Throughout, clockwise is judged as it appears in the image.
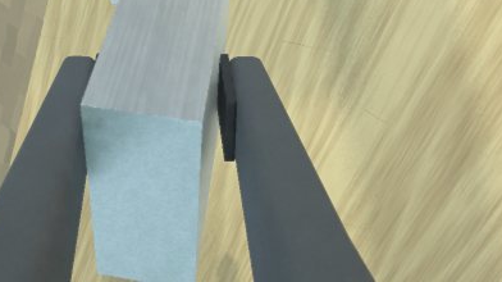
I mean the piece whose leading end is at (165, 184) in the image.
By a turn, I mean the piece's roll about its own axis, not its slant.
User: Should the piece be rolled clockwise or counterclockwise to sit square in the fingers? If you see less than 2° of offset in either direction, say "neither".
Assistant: counterclockwise
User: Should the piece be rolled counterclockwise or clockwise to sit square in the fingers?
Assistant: counterclockwise
